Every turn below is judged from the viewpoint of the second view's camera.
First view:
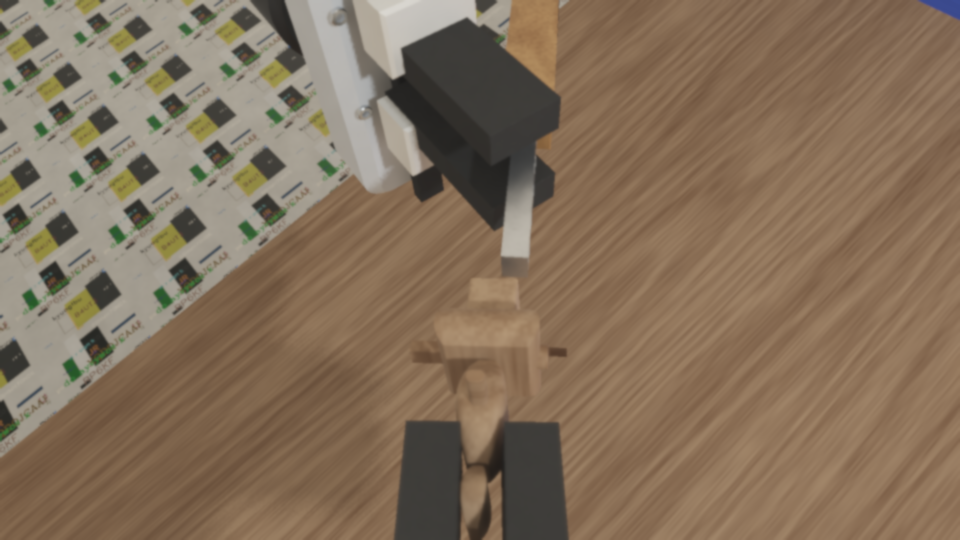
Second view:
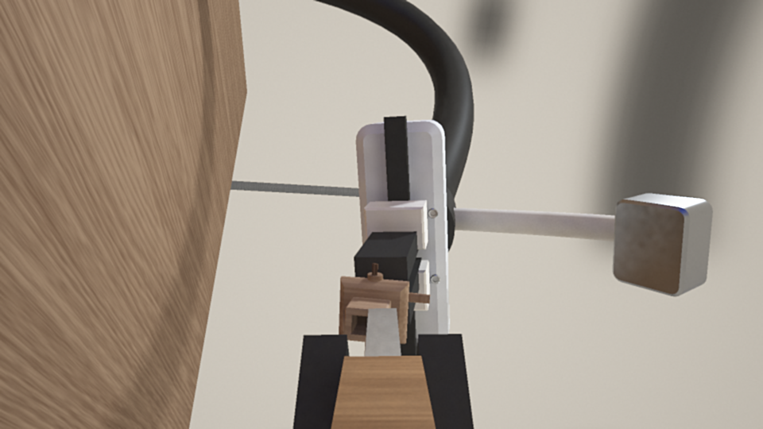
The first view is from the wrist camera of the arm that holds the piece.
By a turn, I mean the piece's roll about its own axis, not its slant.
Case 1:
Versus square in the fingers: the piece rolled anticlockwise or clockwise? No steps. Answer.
Clockwise
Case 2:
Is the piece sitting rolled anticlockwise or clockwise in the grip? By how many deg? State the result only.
5° clockwise
